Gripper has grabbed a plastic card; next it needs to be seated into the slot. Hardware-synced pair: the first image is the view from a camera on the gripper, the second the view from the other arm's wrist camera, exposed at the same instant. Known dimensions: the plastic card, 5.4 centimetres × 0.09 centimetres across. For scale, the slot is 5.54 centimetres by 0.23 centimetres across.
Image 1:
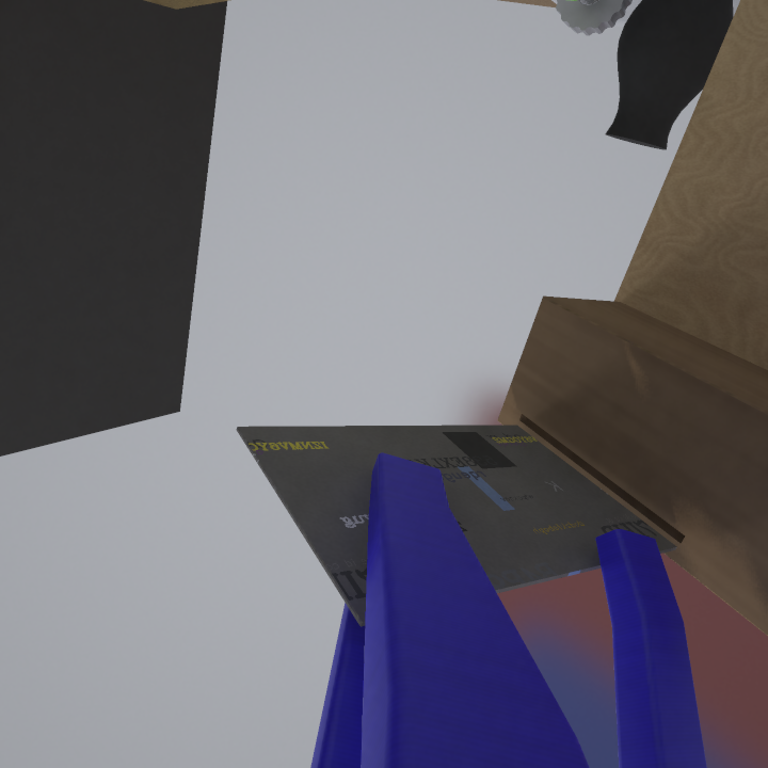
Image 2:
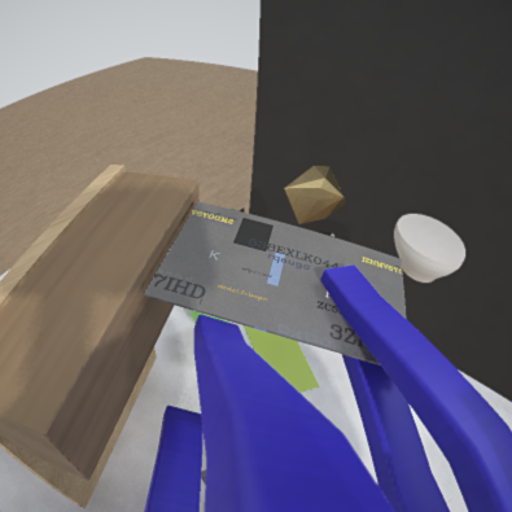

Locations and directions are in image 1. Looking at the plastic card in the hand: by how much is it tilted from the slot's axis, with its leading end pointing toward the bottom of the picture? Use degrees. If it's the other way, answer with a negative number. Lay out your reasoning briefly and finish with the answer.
Leading end at (586, 479)
50 mm back along its center line: (441, 493)
If it were straight, that would be at (436, 508)
The difference has a component of 13.6 px toward the top of the picture
At about 4.84 px/mm, that's 13.6 / 4.84 = 2.8 mm
Its tail end leans asin(2.8 / 50) = 3° that way, so its leading end points toward the bottom of the picture
So: 3

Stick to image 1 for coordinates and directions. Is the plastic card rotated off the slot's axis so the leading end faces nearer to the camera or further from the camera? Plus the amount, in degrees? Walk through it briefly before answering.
If it were straight, the plastic card would be seen about 39° from end-on
It's seen about 36° from end-on
Its tail end leans 39 - 36 = 3° nearer to the camera, so its leading end points further from the camera
So: Further, 3°

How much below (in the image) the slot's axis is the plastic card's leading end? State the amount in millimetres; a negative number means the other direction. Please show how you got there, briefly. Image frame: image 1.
Leading end at (586, 479), slot at (591, 470)
Gap along the axis ≈ 2.6 mm
Pushed straight in, it lands at (592, 478)
Its miss has a component of 8.0 px toward the bottom of the picture
Scale that way ≈ 3.91 px/mm
Offset = 8.0 / 3.91 = 2.0 mm
So: 2.0

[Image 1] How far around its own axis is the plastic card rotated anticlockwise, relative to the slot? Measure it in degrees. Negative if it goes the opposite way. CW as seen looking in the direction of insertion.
1
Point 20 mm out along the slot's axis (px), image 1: (539, 479)
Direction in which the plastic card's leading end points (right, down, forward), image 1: [0.81, 0.04, 0.59]
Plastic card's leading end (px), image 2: (174, 242)
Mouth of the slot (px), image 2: (169, 241)
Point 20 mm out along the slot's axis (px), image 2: (222, 252)
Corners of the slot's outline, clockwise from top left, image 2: (193, 200), (193, 204), (138, 296), (137, 292)
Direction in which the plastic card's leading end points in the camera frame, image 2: [-0.94, -0.28, 0.18]
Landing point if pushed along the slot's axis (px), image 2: (167, 240)
